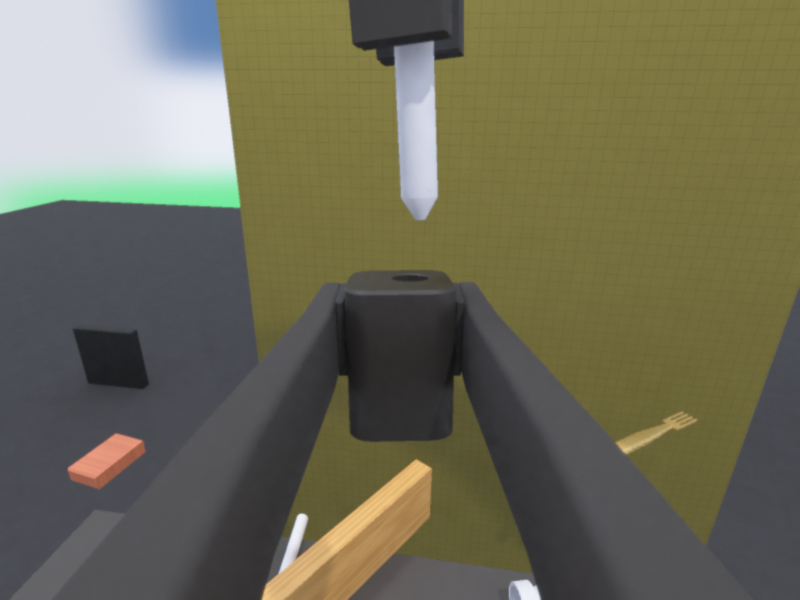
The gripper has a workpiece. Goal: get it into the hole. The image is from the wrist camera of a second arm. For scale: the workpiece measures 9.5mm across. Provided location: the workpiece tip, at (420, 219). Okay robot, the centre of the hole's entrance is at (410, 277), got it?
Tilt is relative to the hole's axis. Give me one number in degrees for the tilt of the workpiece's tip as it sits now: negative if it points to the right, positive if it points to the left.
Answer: -2°

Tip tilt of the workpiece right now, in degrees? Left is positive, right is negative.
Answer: -2°
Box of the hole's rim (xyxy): [391, 273, 428, 281]
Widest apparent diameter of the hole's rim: 37 px
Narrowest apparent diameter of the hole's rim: 7 px
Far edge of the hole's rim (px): (410, 273)
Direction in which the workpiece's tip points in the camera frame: [0.05, 0.97, 0.24]
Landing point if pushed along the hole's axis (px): (420, 277)
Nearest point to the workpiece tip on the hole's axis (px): (410, 219)
